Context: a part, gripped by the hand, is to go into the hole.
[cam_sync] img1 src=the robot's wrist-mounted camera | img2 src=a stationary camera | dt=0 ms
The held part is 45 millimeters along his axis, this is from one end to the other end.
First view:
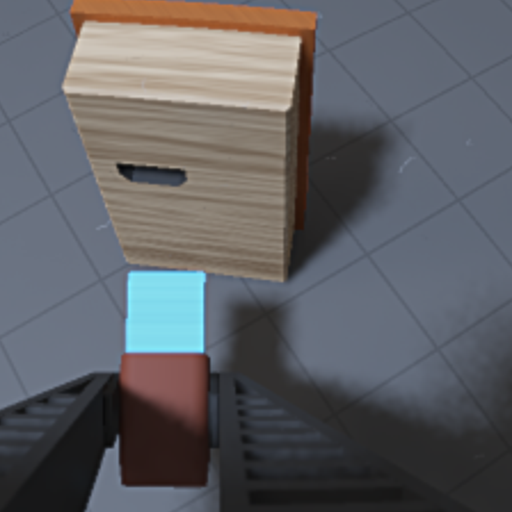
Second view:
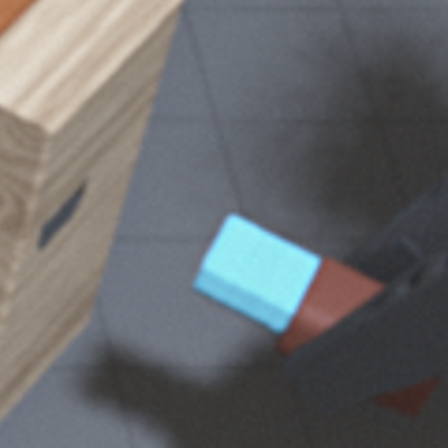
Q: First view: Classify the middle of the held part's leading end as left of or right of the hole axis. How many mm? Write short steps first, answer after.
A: Tip at [167, 277], hole at [152, 175]
Gap along the axis ≈ 25.4 mm
Pushed straight in, it lands at [188, 178]
Its miss has a component of 35.5 px right
Scale that way ≈ 4.34 px/mm
Offset = 35.5 / 4.34 = 8.2 mm
Answer: Right, 8.2 mm
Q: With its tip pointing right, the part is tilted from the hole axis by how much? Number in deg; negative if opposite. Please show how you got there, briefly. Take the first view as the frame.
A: Tip at [167, 277]
30 mm back along its center line: [165, 415]
If it were straight, that would be at [140, 409]
The difference has a component of 25.9 px right
At about 4.87 px/mm, that's 25.9 / 4.87 = 5.3 mm
Its back end leans asin(5.3 / 30) = 10° that way, so its tip points left
Answer: -10
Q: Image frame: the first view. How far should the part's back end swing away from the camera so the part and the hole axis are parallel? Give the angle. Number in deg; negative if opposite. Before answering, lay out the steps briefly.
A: If it were straight, the part would be seen about 67° from end-on
It's seen about 73° from end-on
Its back end leans 73 - 67 = 6° away from the camera, so its tip points towards the camera
Answer: -6
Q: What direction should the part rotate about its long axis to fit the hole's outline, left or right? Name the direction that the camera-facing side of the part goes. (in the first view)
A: Left
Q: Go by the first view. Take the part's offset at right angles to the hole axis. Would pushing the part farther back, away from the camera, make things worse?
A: No
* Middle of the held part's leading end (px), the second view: [208, 256]
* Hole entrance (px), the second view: [60, 217]
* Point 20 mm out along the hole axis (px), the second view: [158, 270]
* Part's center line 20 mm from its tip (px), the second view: [310, 308]
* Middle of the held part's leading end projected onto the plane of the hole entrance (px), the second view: [85, 190]
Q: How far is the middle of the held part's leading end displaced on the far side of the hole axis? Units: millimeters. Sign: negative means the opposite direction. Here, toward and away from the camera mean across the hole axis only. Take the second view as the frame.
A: +5.9
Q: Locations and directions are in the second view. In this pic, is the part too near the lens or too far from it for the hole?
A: Too far
